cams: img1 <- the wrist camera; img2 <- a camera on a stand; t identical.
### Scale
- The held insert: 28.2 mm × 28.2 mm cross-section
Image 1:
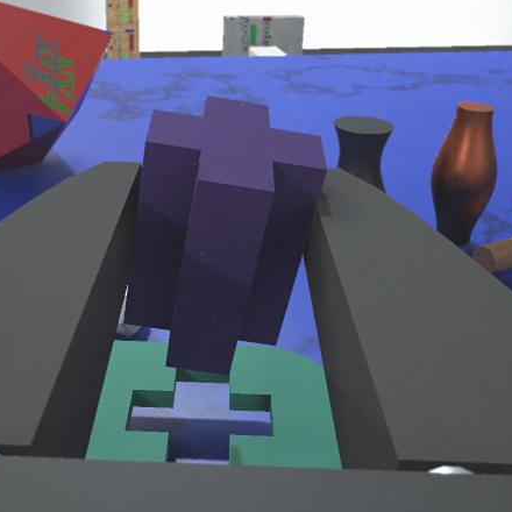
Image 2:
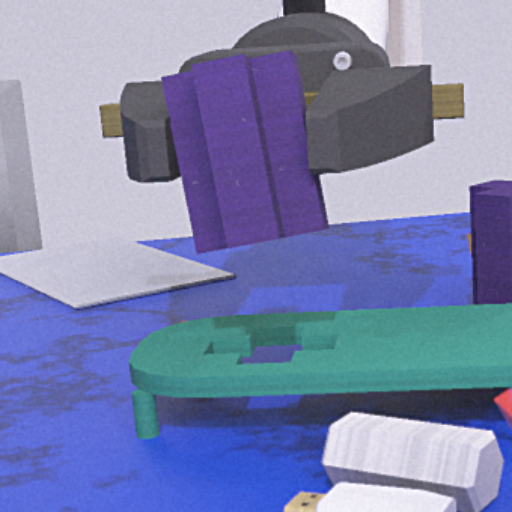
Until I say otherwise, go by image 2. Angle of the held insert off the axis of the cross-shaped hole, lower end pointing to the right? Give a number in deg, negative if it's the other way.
6.4

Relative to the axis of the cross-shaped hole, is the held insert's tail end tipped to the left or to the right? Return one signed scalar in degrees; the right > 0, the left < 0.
-6.4

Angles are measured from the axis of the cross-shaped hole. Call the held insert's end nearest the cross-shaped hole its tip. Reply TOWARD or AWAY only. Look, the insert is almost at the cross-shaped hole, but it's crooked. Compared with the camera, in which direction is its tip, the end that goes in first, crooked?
TOWARD

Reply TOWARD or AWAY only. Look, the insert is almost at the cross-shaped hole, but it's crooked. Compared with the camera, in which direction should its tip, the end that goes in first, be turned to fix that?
AWAY

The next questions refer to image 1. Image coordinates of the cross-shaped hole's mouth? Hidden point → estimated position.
(200, 412)

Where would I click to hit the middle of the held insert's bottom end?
(201, 313)

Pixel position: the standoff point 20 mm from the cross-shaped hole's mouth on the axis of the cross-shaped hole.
(202, 329)

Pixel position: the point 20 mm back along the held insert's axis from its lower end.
(218, 229)

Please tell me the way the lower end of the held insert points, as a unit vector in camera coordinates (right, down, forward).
[-0.15, 0.84, 0.52]

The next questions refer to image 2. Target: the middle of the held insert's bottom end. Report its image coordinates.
(264, 241)

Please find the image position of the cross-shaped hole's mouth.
(271, 344)

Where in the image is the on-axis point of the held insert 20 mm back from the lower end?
(246, 150)

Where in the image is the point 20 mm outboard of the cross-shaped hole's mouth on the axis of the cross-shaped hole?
(264, 256)

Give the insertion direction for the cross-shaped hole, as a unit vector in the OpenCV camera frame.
[0.06, 0.96, 0.28]

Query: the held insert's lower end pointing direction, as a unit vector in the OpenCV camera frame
[0.19, 0.98, 0.11]

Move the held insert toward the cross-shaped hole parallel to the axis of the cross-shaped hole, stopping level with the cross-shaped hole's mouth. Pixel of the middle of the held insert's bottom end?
(272, 344)

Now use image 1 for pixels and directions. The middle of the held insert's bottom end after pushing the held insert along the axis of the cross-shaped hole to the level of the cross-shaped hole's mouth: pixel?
(199, 412)

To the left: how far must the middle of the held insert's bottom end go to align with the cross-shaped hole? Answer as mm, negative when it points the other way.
0
